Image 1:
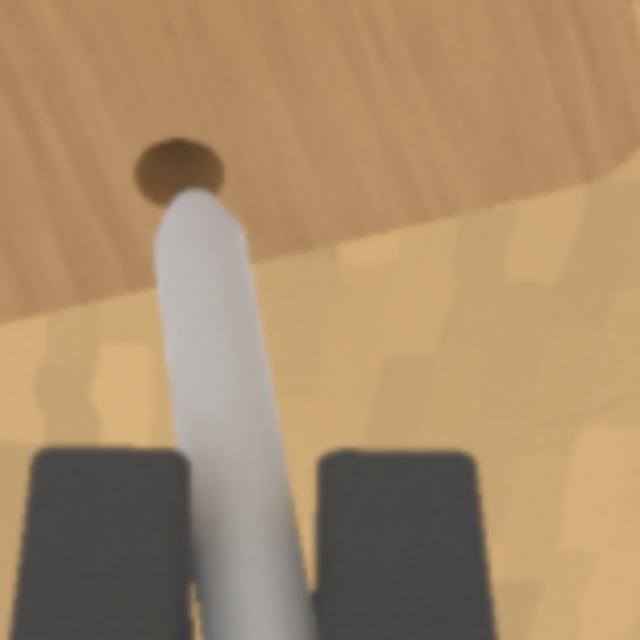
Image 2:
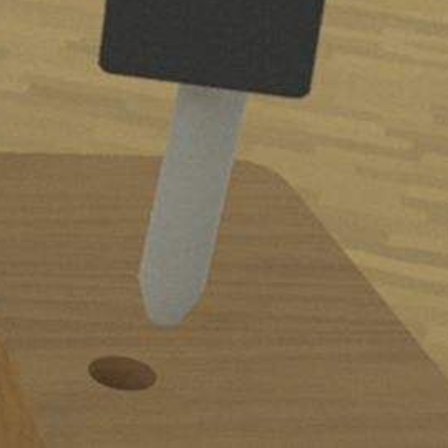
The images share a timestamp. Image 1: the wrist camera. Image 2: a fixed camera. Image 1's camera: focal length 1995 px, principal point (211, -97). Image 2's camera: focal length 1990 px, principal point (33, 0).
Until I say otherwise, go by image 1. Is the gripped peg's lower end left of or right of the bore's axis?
right
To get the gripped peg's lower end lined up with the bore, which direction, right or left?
left
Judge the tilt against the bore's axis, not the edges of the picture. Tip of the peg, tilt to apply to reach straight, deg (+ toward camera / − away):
2.5°
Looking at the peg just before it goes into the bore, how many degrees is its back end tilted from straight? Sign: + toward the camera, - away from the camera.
+2.5°
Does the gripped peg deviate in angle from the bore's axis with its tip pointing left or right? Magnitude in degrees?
left, 5.8°
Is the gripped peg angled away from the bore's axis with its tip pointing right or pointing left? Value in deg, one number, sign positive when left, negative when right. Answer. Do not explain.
5.8
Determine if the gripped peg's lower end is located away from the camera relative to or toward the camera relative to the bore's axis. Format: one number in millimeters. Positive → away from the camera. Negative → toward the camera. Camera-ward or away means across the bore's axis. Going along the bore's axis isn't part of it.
-3.3
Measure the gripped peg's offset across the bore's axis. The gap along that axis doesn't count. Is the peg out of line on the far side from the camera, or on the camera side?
On the camera side, 3.3 mm.
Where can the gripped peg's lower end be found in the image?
(194, 209)
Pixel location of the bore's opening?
(179, 174)
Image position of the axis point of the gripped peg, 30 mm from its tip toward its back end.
(240, 510)
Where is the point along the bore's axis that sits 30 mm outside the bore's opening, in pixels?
(174, 465)
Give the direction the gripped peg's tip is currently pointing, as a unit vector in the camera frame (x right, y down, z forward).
[-0.10, -0.49, 0.86]
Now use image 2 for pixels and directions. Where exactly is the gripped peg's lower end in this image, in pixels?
(164, 315)
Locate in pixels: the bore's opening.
(122, 373)
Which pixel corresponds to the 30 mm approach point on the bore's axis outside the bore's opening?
(163, 108)
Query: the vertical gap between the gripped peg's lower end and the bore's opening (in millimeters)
8.0 mm
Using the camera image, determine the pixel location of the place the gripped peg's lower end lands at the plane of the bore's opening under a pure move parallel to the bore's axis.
(153, 383)
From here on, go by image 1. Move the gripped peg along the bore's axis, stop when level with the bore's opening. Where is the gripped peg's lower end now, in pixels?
(194, 142)
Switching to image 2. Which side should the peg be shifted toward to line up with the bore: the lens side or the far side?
the far side
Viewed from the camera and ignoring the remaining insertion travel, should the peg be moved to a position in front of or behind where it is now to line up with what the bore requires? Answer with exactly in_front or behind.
behind
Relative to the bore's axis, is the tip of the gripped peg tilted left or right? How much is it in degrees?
left, 2.6°
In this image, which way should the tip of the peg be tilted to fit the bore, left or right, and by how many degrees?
Right, 2.6 degrees
